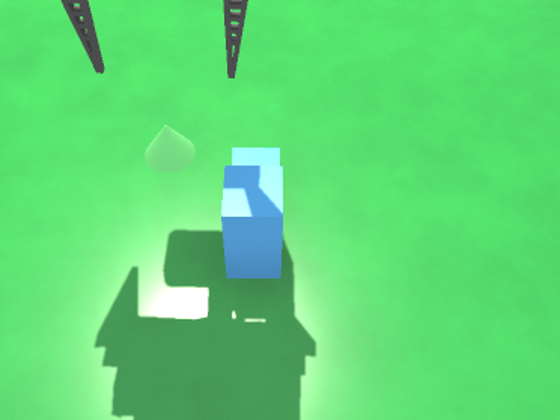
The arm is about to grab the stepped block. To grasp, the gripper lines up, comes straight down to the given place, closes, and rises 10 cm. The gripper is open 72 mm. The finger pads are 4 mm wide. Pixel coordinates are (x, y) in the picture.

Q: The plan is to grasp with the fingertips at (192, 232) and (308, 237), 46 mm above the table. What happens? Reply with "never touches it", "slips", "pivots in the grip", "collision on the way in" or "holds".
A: holds
